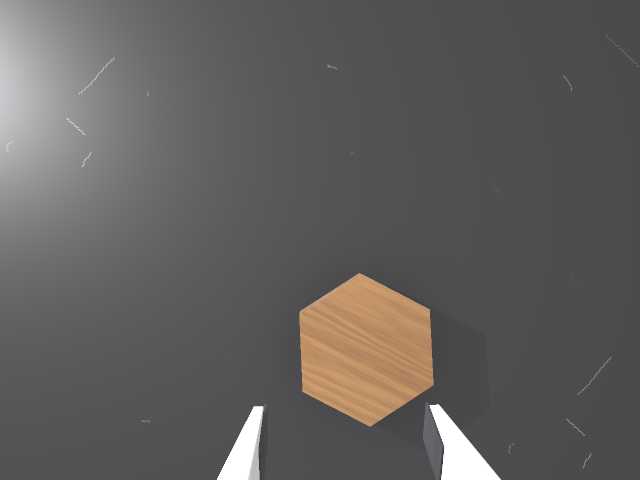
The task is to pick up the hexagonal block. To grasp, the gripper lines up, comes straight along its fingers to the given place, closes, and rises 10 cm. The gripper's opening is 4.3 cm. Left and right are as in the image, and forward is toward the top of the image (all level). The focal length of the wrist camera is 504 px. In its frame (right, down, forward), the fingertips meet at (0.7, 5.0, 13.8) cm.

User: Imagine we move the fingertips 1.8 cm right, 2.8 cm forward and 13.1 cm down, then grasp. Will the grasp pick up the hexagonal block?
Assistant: No.

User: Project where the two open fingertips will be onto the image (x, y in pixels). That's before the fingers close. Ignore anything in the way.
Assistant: (322, 287) and (401, 287)
